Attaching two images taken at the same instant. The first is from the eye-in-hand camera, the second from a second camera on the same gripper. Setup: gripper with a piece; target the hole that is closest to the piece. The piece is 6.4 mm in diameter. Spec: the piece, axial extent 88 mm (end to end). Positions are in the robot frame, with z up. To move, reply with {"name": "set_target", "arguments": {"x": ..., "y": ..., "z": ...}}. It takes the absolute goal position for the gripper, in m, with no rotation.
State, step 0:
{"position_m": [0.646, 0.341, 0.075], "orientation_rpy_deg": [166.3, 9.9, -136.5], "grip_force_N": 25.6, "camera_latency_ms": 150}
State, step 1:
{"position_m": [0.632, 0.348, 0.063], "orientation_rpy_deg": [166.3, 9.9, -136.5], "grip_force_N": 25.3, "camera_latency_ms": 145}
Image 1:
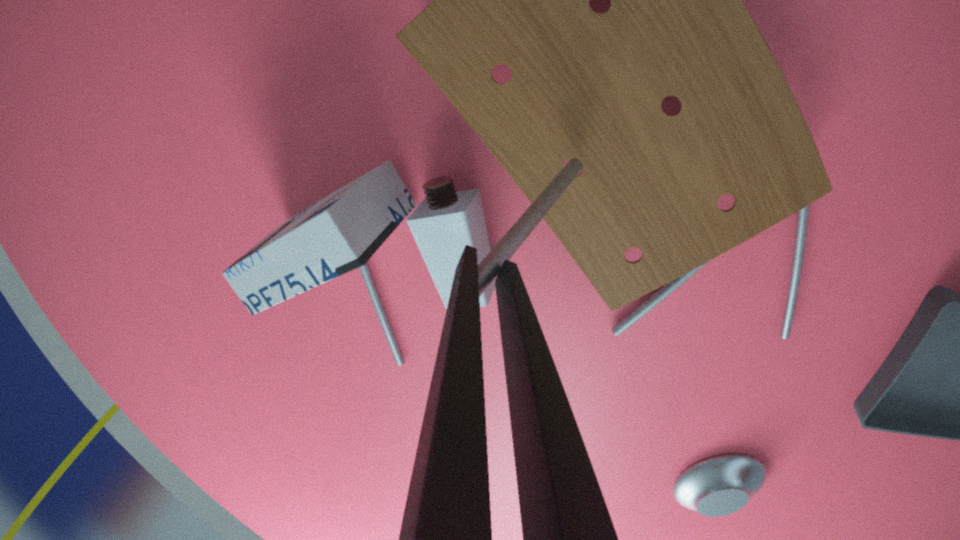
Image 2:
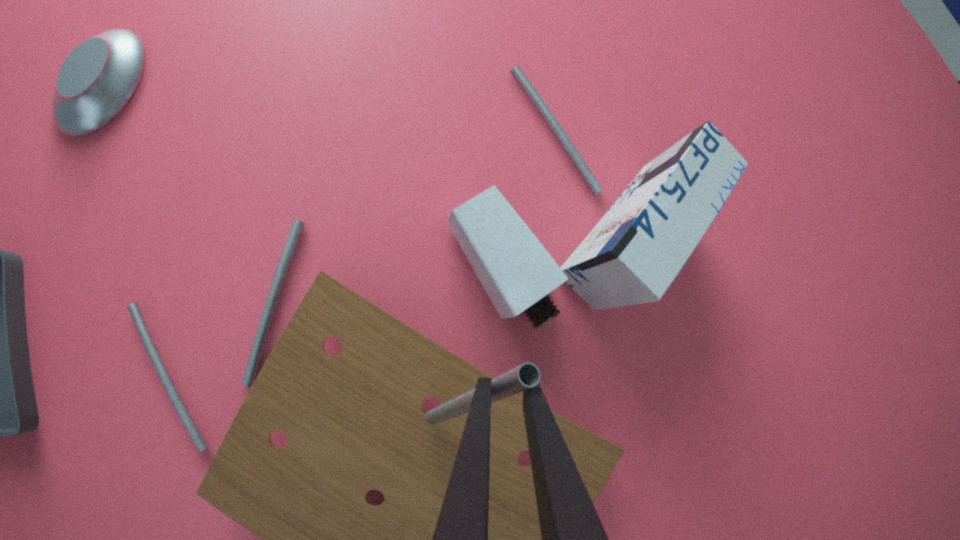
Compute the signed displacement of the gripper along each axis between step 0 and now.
[-0.014, 0.007, -0.012]
